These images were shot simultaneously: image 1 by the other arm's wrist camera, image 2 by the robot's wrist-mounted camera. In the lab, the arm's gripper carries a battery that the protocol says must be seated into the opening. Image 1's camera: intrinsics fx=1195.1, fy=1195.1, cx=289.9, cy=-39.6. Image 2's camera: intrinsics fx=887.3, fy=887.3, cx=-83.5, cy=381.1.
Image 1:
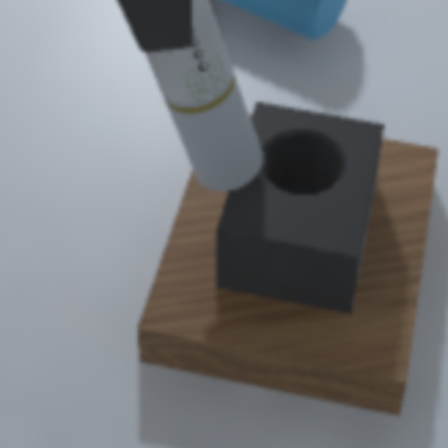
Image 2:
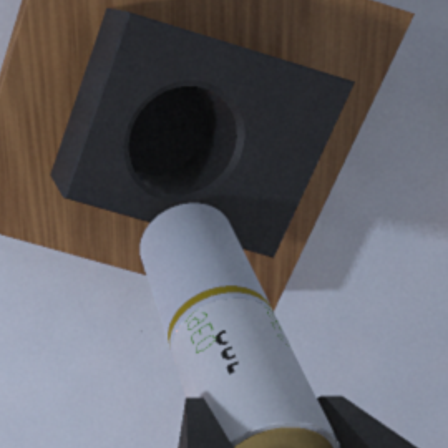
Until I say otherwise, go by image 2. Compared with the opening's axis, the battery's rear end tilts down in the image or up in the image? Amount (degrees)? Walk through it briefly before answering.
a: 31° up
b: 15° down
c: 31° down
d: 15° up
Tip at x=185, y=242
50 mm back along its center line: x=250, y=402
If it were straight, that would be at x=268, y=331
The difference has a component of 77.0 px down in the image
At about 5.97 px/mm, that's 77.0 / 5.97 = 12.9 mm
Its rear end leans asin(12.9 / 50) = 15° that way, so its tip points up in the image
Final answer: b
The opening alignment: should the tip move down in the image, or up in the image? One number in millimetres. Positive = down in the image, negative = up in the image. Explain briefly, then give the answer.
Tip at x=185, y=242, opening at x=184, y=142
Gap along the axis ≈ 2.3 mm
Pushed straight in, it lands at x=182, y=239
Its miss has a component of 97.6 px down in the image
Scale that way ≈ 5.0 px/mm
Offset = 97.6 / 5.0 = 19.5 mm
Final answer: -19.5
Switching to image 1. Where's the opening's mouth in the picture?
x=302, y=161
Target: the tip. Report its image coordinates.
x=229, y=163
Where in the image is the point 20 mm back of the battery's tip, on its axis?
x=209, y=112
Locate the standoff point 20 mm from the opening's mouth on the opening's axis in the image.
x=306, y=109
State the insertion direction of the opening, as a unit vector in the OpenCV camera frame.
[-0.05, 0.77, 0.63]
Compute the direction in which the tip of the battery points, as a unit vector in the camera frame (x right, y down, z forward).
[0.21, 0.75, 0.63]
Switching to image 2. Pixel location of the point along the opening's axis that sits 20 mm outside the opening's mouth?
x=212, y=161
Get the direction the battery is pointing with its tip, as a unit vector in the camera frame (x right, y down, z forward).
[0.03, -0.63, 0.77]
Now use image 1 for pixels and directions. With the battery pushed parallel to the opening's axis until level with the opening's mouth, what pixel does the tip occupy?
x=228, y=169
